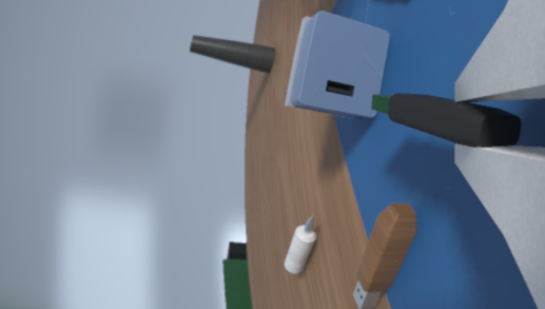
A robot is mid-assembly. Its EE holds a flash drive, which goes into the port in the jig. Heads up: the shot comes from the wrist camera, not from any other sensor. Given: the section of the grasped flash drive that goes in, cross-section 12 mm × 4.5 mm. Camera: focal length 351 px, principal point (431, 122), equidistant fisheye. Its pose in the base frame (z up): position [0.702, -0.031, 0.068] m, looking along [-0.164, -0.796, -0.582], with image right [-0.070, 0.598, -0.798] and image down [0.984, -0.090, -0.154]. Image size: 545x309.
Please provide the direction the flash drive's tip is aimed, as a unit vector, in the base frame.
[-0.26, -0.97, 0.02]
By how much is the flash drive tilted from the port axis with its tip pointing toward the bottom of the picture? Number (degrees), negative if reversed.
-7
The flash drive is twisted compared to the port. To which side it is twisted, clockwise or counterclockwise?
Counterclockwise
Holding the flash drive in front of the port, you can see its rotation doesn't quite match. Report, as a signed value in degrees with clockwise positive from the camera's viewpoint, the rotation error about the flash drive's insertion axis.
-9 degrees
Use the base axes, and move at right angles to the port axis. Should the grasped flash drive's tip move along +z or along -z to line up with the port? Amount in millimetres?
+z, 1 mm
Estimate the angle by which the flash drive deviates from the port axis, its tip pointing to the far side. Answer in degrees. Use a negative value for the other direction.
1
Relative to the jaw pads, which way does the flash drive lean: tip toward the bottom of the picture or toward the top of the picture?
up
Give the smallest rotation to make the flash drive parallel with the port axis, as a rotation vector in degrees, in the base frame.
[1, 0, 7]
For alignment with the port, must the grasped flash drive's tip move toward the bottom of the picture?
no
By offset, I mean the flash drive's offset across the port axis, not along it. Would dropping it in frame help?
No
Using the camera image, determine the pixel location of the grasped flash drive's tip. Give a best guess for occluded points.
(389, 102)
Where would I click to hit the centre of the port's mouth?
(340, 88)
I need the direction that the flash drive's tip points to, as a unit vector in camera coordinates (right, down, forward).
[-0.57, -0.17, 0.80]
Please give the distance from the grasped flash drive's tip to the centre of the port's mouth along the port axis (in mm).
41 mm
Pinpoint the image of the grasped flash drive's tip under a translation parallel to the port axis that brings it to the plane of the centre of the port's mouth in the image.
(340, 103)
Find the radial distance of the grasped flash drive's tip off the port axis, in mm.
6 mm
